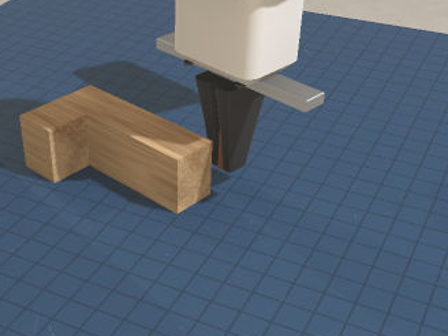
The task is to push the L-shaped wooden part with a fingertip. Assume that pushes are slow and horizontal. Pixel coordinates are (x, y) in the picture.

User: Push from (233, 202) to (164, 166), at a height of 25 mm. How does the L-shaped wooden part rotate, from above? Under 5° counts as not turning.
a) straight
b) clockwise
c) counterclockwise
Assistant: a
